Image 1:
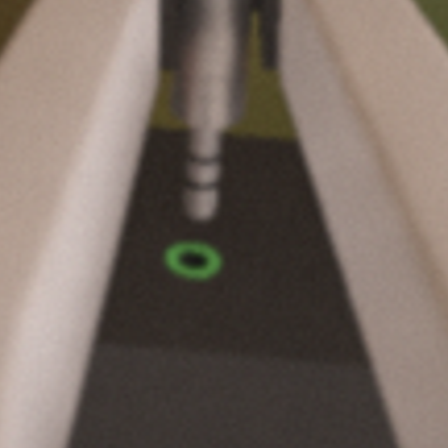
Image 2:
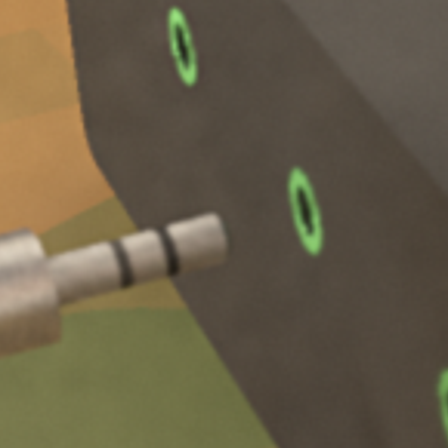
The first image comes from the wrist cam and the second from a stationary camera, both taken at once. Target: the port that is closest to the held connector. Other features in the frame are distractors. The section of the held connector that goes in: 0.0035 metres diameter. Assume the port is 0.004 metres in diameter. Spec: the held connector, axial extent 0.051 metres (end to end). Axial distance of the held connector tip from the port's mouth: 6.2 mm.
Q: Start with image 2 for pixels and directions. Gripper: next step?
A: It's lined up and straight, so slide it straight in.
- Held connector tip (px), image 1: [198, 213]
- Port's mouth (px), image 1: [193, 260]
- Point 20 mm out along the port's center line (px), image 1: [212, 113]
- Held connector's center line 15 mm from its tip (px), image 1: [207, 100]
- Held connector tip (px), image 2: [225, 236]
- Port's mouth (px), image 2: [305, 211]
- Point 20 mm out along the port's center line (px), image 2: [41, 272]
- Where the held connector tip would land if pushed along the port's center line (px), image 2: [306, 217]
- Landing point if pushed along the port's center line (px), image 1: [192, 257]
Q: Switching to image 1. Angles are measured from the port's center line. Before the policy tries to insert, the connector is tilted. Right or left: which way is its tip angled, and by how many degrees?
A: Right, 2 degrees
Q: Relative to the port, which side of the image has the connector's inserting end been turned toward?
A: Right
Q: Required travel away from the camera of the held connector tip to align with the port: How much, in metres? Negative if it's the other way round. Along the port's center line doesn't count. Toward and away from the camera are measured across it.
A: -0.0005
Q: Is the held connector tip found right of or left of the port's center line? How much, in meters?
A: Left, 0.0001 m
